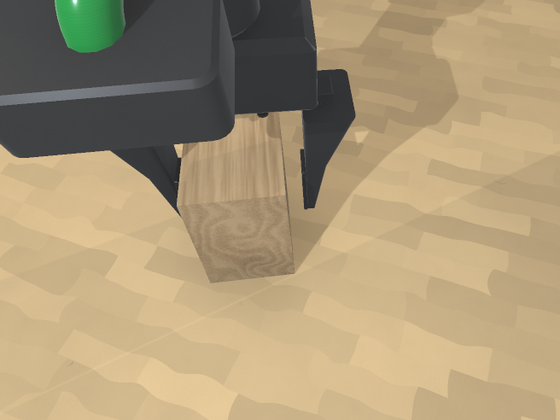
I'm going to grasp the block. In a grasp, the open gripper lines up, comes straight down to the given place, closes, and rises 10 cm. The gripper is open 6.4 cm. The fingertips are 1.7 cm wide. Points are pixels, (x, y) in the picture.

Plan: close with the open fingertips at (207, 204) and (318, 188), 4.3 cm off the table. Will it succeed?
No
